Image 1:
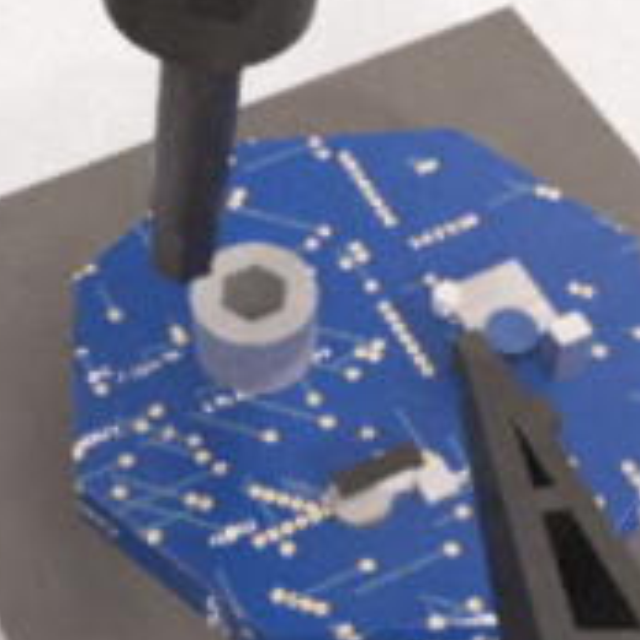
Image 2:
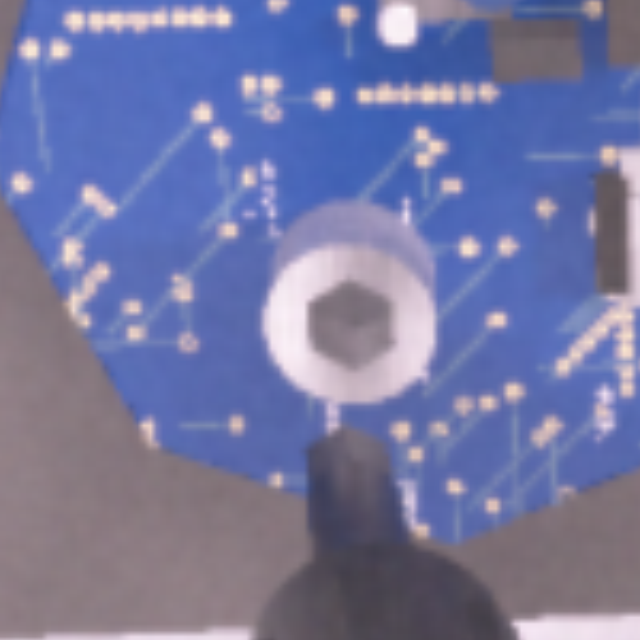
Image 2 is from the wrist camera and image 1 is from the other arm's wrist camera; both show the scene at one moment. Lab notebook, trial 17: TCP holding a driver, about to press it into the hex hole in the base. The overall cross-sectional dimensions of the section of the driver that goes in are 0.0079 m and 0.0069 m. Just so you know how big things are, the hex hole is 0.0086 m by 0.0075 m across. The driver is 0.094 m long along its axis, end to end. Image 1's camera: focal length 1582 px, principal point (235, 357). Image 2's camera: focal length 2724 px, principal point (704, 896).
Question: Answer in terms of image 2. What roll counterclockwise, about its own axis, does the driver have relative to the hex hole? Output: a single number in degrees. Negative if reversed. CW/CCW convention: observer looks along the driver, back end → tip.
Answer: 0
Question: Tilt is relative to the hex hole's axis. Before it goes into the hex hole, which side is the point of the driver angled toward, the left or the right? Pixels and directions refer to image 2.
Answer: It's angled toward the left.
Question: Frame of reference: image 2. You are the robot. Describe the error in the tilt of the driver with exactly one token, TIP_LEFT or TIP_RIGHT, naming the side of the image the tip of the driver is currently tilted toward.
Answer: TIP_LEFT
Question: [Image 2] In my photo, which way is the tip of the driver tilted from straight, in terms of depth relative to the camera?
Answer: Away from the camera
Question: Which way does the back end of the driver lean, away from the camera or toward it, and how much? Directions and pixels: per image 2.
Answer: Toward the camera, 6 degrees.
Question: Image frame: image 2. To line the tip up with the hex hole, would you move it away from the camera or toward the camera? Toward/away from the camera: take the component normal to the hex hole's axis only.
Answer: Toward
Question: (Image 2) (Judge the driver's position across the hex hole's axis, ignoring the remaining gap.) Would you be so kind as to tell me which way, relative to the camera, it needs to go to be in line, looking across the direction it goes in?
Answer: Toward the camera
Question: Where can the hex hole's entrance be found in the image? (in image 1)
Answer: (253, 292)
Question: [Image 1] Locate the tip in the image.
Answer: (181, 259)
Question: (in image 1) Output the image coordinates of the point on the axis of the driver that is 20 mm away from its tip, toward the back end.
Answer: (193, 144)
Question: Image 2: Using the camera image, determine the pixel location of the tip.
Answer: (347, 465)
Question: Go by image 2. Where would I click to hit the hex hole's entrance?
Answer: (350, 325)
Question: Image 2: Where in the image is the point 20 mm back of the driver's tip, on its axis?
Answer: (362, 553)
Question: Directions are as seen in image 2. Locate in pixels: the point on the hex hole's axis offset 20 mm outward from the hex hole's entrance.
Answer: (344, 423)
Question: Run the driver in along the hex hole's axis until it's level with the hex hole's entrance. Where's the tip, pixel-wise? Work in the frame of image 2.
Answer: (350, 413)
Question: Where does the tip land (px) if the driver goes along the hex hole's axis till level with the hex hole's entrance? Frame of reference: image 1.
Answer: (187, 314)
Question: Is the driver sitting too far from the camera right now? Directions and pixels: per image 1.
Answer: No
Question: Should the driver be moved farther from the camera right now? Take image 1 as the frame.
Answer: Yes
